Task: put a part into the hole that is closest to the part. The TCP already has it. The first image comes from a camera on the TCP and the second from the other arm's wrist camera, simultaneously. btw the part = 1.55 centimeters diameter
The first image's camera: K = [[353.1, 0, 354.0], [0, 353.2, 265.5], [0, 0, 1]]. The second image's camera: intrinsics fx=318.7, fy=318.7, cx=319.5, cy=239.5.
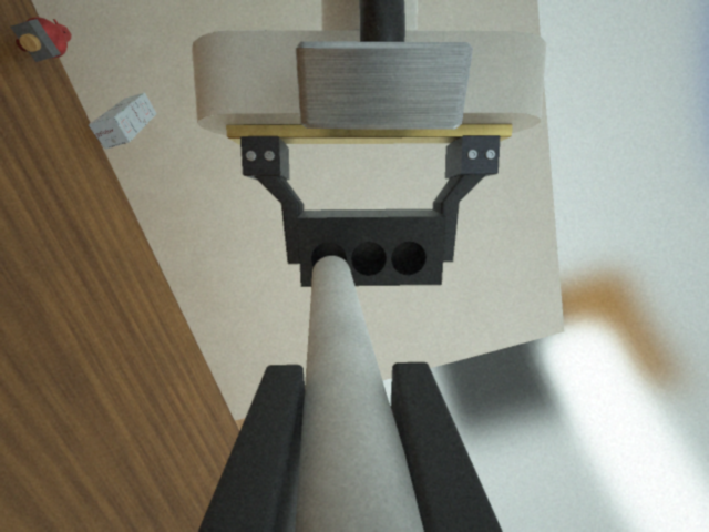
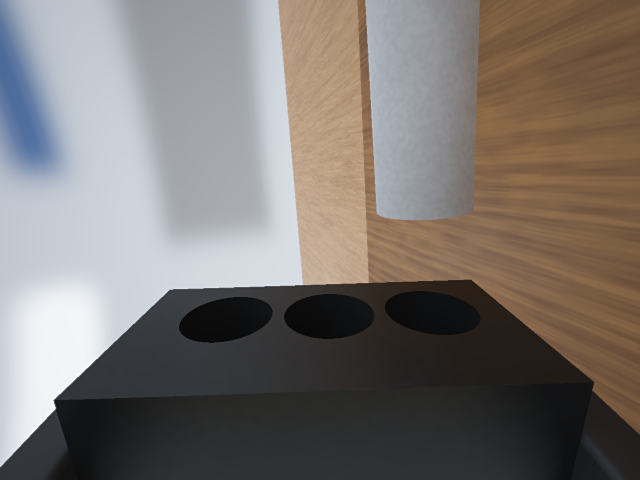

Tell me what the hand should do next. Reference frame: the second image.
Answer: Tilt the part's tail end 4 degrees right, pivoting on its tip. Shift the part 0.23 cm right and 0.10 cm towards the camera. Then push it straight in.
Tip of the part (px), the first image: [331, 274]
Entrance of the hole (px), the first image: [329, 259]
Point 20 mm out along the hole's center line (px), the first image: [326, 271]
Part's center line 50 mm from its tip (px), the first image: [337, 327]
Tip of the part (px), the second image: [423, 209]
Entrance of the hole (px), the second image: [430, 310]
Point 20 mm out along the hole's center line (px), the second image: [438, 199]
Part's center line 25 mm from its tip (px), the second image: [420, 44]
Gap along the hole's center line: 1.80 cm
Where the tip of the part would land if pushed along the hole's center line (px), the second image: [417, 305]
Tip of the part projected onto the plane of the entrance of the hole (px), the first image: [333, 262]
